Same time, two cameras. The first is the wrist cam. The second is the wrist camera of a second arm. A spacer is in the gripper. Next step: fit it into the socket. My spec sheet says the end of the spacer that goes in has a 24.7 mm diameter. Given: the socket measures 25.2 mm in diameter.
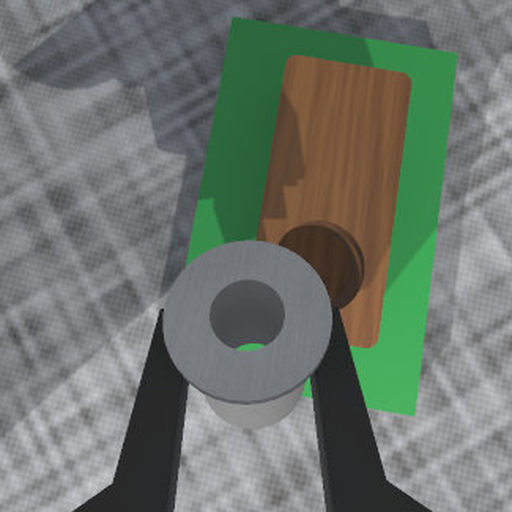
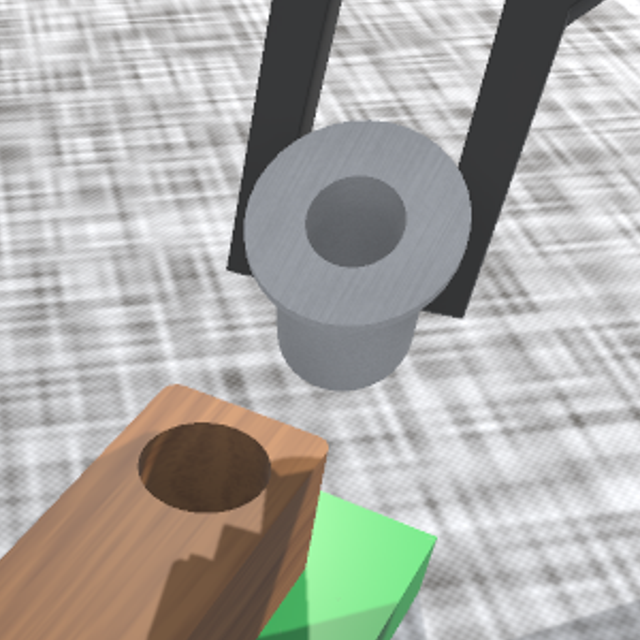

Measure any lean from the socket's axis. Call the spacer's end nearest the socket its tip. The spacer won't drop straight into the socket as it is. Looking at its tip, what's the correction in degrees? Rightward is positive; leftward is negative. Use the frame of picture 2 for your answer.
-4°
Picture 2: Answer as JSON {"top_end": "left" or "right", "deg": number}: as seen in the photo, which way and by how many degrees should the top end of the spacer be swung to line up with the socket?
{"top_end": "right", "deg": 4}
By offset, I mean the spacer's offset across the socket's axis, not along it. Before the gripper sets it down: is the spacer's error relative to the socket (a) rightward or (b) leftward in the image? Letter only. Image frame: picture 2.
a
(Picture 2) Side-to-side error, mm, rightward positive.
22.7 mm
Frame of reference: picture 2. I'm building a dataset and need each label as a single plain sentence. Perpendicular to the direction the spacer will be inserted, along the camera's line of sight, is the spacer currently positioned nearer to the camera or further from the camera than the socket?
It is positioned further from the camera.
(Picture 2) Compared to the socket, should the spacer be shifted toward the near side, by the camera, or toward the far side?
Toward the near side, 19.9 mm.
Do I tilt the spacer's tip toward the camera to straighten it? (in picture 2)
Yes.
